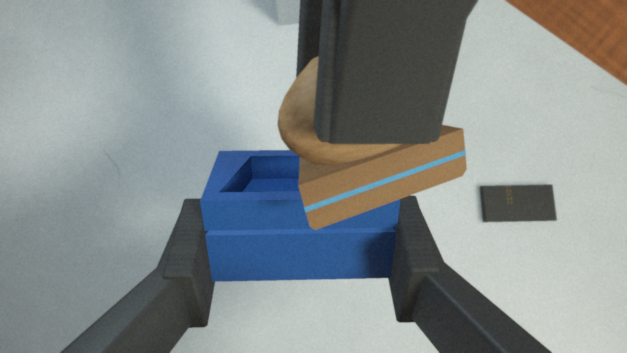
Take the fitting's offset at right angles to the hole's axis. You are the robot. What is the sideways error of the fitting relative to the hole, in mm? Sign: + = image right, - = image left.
+17 mm
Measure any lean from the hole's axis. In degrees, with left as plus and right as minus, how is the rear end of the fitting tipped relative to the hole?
+14°
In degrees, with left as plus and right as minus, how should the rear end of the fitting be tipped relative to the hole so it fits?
-14°
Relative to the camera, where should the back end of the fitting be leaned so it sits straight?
Toward the camera
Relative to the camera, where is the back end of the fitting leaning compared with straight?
Away from the camera
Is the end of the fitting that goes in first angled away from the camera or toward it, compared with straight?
toward
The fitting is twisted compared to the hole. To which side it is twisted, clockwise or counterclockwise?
Counterclockwise
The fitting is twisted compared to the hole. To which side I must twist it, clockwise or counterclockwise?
Clockwise
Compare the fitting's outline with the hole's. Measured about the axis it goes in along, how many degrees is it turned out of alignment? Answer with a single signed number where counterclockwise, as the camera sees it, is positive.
+15 degrees
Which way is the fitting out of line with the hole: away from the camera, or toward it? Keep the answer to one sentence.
It is out of line toward the camera.
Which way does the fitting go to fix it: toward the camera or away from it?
Away from the camera, 14 mm.
